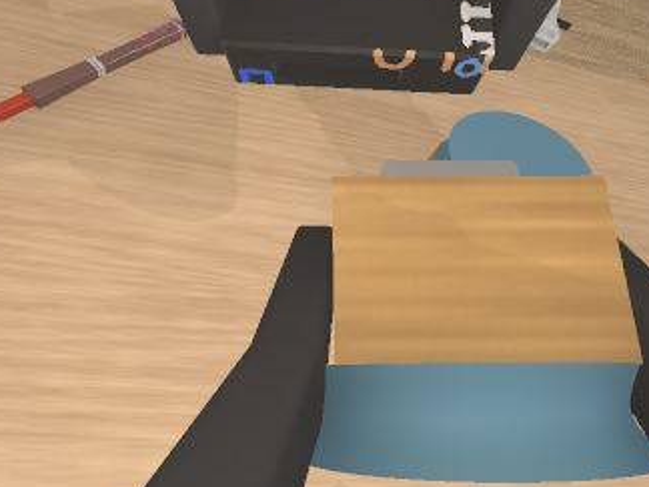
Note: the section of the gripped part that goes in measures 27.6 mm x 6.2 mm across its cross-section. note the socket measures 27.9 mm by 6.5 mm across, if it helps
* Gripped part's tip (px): (446, 165)
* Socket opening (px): (337, 73)
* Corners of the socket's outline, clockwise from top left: (272, 62), (403, 69), (399, 84), (275, 78)
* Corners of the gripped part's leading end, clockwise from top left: (385, 159), (513, 159), (504, 171), (383, 171)
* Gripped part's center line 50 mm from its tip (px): (473, 443)
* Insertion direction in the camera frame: [0.04, -0.93, 0.35]
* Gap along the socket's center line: 19.4 mm
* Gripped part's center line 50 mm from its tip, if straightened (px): (456, 439)
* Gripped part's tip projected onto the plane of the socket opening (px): (443, 85)
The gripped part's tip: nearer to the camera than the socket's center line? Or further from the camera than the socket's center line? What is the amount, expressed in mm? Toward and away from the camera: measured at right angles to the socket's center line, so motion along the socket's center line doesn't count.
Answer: Further, 4.9 mm
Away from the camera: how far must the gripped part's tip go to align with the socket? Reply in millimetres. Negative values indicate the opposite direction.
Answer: -4.9
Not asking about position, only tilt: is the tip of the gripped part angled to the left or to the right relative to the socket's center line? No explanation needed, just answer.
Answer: Left
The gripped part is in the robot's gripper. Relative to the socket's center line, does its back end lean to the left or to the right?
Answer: Right
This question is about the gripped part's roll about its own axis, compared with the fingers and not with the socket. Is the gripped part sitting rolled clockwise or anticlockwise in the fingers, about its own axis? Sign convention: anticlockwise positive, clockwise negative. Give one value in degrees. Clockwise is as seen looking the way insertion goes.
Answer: 0
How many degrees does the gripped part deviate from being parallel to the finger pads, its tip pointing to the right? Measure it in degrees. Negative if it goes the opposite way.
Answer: -2
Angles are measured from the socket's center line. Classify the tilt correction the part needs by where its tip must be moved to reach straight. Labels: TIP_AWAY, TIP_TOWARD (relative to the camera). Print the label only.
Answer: TIP_TOWARD
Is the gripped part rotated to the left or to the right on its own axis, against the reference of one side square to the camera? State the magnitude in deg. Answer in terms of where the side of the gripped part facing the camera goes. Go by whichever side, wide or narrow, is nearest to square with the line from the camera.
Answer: Right, 13°
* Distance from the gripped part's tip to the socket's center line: 24.0 mm
